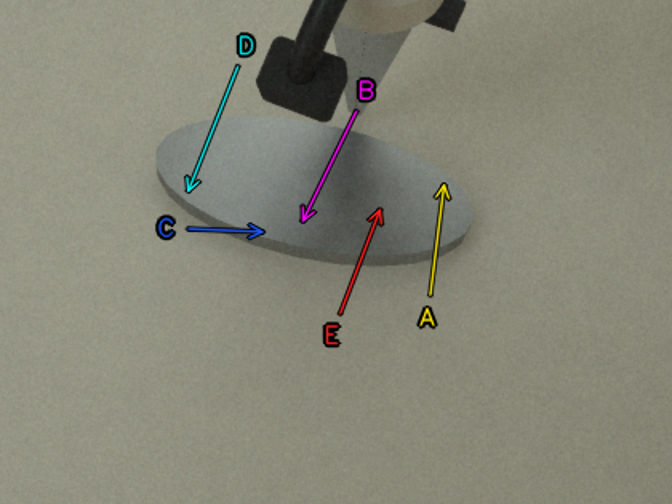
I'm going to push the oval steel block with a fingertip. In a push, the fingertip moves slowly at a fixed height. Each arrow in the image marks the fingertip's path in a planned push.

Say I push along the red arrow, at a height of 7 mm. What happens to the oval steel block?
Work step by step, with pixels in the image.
The push goes from (340, 313) to (379, 210).
In the image, it goes mostly up.
The center of mass is at (311, 189).
The push's line passes right of the center of mass.
Pushing up, right of the center of mass, turns it counterclockwise.
Answer: It slides, and turns counterclockwise by about 20° (seen from above).
